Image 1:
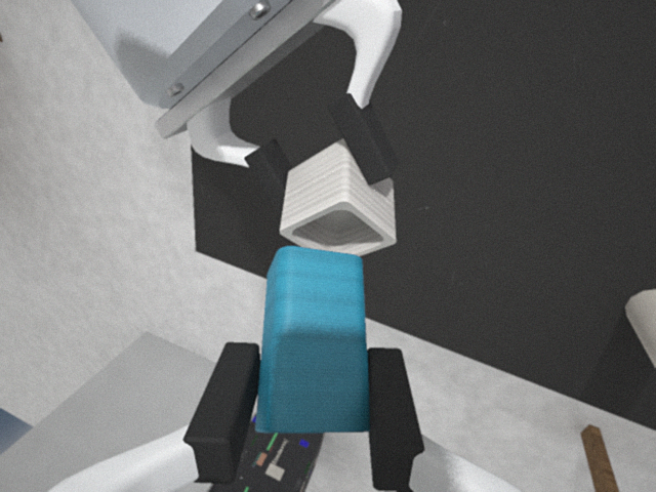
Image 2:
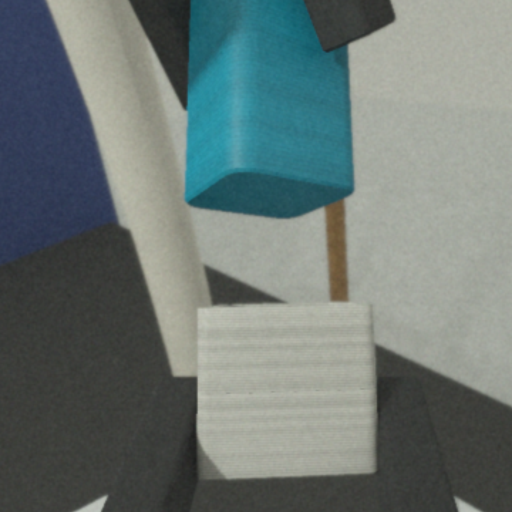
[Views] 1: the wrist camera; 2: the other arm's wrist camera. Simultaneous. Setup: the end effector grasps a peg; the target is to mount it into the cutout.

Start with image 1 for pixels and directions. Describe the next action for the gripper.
Tilt the peg's back end 3° to the left and 4° nearer to the camera, pivoting on its leading end. Turn it 32° clockwise, as seen from its back end. Shift the peg 6.6 mm to the right and 10.9 mm further from the camera. Then slide it straight in.

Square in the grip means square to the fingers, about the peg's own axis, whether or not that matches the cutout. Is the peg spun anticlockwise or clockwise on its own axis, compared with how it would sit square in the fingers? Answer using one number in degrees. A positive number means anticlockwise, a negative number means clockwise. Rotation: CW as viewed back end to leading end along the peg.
-18

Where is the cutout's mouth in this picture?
(338, 237)

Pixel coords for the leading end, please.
(312, 266)

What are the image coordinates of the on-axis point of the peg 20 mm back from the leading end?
(311, 345)

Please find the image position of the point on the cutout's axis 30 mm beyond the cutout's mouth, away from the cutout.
(333, 332)

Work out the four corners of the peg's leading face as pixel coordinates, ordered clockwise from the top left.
(281, 244), (364, 255), (337, 284), (267, 276)

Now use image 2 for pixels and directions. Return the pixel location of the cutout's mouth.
(287, 304)

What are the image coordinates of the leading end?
(267, 199)

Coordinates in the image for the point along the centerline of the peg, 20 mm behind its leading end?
(267, 81)

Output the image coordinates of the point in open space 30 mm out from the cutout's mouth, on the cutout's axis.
(284, 139)

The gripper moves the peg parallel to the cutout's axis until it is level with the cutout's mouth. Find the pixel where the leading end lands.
(269, 306)

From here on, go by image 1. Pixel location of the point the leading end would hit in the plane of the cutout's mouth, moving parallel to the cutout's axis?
(317, 215)

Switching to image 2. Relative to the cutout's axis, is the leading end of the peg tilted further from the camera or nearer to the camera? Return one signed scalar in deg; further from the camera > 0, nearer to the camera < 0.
-5
